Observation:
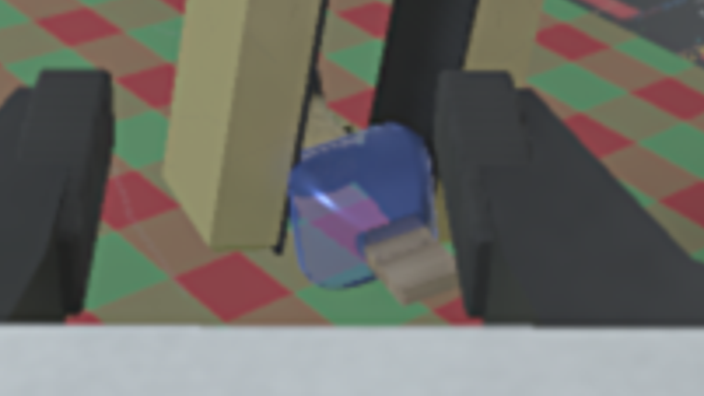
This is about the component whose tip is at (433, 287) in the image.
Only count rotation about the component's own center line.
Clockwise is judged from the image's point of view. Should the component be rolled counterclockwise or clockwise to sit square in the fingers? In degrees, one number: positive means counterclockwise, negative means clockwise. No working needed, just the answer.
-18
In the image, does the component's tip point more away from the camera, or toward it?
toward
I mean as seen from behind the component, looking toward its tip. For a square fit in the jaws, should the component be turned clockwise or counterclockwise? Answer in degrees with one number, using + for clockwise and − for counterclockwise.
-18
